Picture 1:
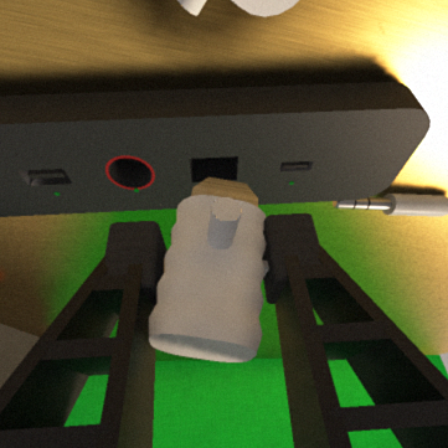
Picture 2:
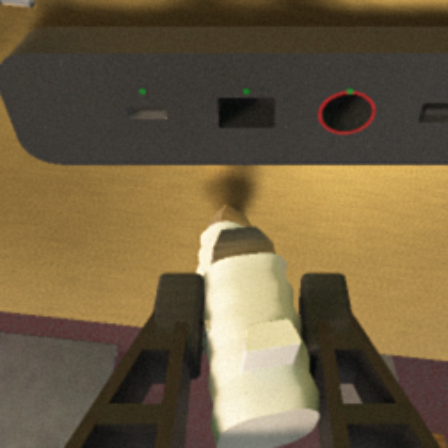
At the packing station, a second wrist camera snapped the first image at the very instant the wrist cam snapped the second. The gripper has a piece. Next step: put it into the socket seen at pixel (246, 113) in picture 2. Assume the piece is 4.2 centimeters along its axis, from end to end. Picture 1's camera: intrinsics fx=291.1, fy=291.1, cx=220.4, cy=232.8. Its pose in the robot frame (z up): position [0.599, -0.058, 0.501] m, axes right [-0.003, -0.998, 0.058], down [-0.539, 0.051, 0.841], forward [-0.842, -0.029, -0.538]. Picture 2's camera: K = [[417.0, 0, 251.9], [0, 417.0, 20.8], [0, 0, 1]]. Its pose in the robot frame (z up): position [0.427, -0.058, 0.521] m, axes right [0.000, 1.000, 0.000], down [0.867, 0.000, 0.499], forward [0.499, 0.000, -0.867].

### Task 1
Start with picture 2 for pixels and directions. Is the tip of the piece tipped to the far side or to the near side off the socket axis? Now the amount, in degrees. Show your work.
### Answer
If it were straight, the piece would be seen about 57° from end-on
It's seen about 58° from end-on
Its back end leans 58 - 57 = 1° to the far side, so its tip points to the near side
=> near side, 1°

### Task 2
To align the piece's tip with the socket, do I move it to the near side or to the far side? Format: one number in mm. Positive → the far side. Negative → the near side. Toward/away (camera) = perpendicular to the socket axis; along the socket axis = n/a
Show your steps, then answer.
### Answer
Picture 2: tip at (237, 234), socket at (246, 113)
Picture 1: tip at (225, 188), socket at (214, 170)
Let g be the gap along the axis, d the offset away from picture 2's camera, and s the offset to the right in picture 2
s ≈ -1.8 mm
In picture 2 it looks 33.6 mm out along the axis: 0.67 g + 0.74 d + 0.01 s = 33.6
In picture 1 it looks 5.1 mm out along the axis: 0.71 g - 0.7 d - 0.04 s = 5.1
Solving: g = 27.4 mm, d = 20.6 mm
=> -20.6

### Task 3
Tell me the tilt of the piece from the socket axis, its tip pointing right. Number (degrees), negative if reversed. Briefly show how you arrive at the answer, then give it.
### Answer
Tip at (237, 234)
30 mm back along its center line: (257, 361)
If it were straight, that would be at (233, 363)
The difference has a component of 24.1 px right
At about 4.52 px/mm, that's 24.1 / 4.52 = 5.3 mm
Its back end leans asin(5.3 / 30) = 10° that way, so its tip points left
=> -10

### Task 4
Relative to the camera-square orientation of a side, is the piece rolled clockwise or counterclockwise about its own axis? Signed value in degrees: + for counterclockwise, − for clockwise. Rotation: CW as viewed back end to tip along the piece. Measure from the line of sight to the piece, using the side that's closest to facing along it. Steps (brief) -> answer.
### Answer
Across its tip, its midline runs from (220, 236) to (254, 233)
Square to the camera, that would run from (220, 238) to (254, 231)
So it's rolled about 11° clockwise
=> -11

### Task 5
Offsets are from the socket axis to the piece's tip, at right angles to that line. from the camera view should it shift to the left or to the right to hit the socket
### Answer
to the right

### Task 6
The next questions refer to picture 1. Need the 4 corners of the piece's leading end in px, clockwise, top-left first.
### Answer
(208, 177), (246, 183), (241, 199), (206, 193)

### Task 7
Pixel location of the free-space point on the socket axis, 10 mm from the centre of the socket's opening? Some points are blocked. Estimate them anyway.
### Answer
(215, 190)

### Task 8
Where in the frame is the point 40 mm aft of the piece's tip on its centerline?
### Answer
(203, 340)

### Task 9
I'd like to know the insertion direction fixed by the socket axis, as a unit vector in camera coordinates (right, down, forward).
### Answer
[-0.06, -0.84, 0.54]

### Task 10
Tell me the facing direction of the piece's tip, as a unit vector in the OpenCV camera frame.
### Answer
[0.12, -0.83, 0.55]

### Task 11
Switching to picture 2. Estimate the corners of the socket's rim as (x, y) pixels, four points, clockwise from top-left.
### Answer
(217, 97), (275, 97), (274, 128), (219, 128)

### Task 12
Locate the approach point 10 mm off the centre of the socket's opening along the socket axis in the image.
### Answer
(246, 136)

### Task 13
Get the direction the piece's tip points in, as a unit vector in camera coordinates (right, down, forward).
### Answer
[-0.18, -0.50, 0.85]

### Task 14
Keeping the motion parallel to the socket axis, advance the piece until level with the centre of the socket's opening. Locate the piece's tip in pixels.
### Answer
(240, 158)

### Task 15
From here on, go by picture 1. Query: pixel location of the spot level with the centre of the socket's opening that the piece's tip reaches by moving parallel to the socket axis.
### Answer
(220, 124)

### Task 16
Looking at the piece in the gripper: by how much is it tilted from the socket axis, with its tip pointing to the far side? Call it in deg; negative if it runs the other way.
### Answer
1

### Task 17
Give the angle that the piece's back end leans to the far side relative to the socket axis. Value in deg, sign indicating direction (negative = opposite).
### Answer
-1
